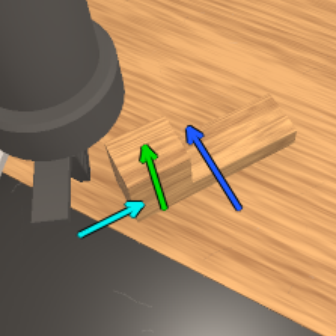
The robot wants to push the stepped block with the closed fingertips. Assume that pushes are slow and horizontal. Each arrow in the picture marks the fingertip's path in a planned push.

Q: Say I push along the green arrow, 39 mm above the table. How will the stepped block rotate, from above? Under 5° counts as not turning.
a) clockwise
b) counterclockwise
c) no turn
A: a
